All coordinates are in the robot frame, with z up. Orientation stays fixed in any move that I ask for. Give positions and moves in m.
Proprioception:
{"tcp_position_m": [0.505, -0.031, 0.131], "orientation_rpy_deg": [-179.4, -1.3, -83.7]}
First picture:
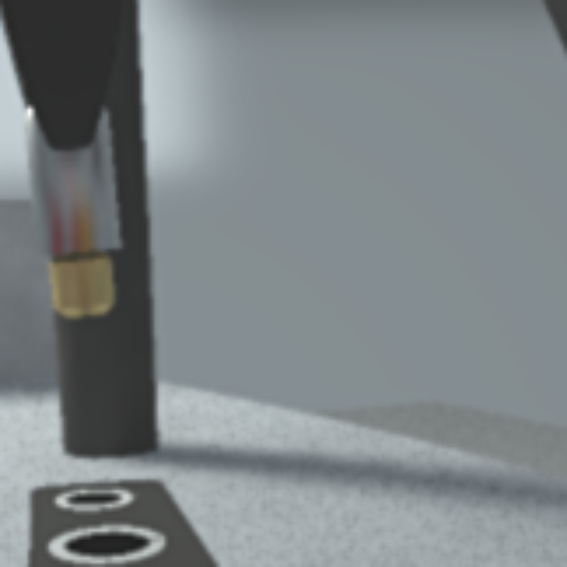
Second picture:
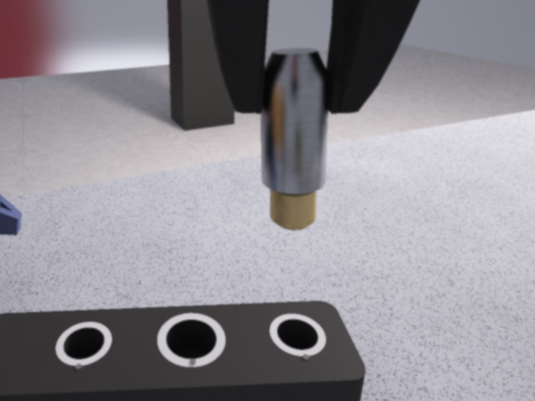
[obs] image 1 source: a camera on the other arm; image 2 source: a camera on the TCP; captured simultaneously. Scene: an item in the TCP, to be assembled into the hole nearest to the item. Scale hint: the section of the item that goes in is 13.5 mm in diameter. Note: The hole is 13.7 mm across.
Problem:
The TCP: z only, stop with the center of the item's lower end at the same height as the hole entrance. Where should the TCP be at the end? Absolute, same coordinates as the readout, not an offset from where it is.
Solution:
[0.505, -0.031, 0.087]
